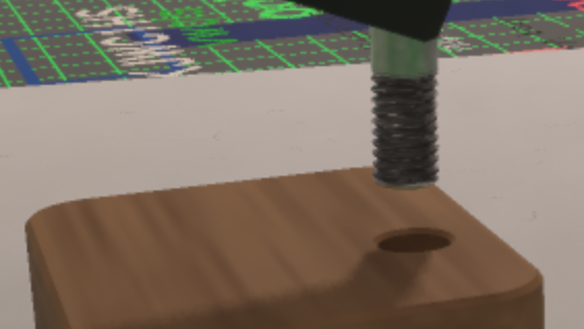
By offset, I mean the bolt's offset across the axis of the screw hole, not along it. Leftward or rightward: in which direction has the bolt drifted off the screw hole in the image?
Leftward
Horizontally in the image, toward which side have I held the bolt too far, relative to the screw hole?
The left.
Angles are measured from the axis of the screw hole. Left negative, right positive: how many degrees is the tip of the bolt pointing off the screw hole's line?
-1.5°
